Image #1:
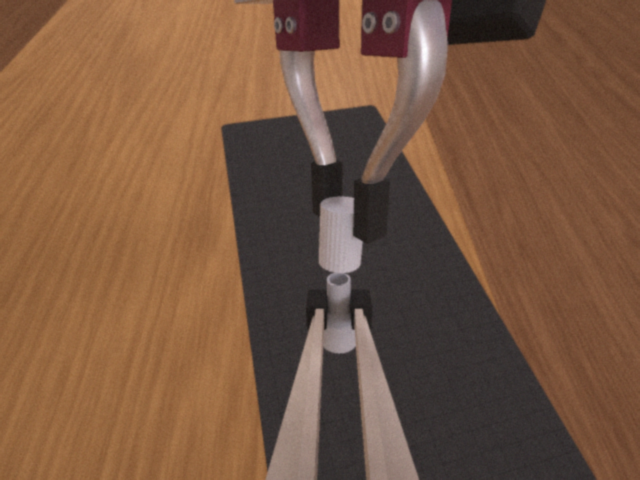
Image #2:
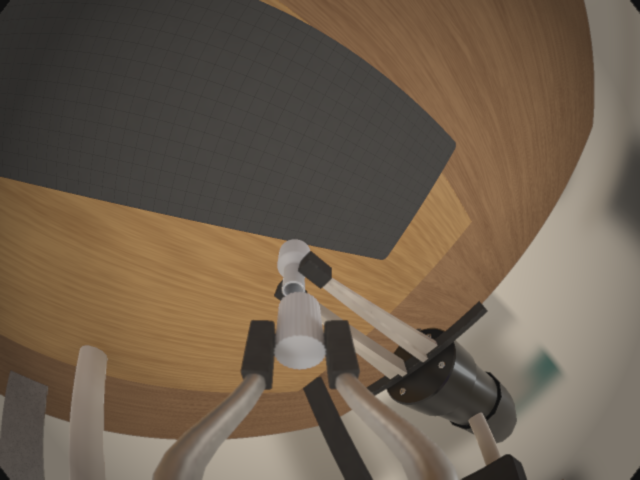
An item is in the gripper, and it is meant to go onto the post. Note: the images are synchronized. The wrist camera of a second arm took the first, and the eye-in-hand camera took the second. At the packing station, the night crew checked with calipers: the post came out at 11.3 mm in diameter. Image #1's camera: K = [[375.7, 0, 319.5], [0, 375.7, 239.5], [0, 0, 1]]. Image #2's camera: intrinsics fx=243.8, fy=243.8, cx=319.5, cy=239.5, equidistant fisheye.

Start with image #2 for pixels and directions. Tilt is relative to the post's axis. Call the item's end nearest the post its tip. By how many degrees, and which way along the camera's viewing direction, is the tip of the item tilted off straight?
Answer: 4° away from the camera

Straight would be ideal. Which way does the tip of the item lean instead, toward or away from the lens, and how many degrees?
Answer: Away from the lens, 4°

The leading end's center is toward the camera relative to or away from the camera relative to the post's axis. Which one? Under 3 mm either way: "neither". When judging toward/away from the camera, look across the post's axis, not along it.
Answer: neither

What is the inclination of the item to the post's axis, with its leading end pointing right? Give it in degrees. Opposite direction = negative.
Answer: 0

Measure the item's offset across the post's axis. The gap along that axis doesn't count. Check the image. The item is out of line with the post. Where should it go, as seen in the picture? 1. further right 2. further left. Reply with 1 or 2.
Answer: 2

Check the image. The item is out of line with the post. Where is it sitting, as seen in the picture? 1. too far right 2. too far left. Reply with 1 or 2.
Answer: 1
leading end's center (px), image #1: (339, 261)
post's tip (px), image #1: (338, 279)
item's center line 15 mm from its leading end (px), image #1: (341, 232)
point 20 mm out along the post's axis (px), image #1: (338, 242)
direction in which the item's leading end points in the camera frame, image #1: [-0.03, 0.88, 0.47]
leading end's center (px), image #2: (299, 308)
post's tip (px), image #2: (293, 290)
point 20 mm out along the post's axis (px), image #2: (292, 318)
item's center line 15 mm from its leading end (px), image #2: (299, 330)
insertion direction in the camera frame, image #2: [-0.07, -0.42, 0.91]
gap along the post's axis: 11.9 mm
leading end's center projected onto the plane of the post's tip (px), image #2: (299, 293)
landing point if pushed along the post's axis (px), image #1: (339, 283)

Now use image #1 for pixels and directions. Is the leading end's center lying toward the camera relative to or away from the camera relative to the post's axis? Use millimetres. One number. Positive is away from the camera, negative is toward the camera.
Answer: -3.3

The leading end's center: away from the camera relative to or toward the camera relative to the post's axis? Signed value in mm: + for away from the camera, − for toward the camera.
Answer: -3.3

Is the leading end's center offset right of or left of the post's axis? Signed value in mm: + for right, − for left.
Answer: 0.4
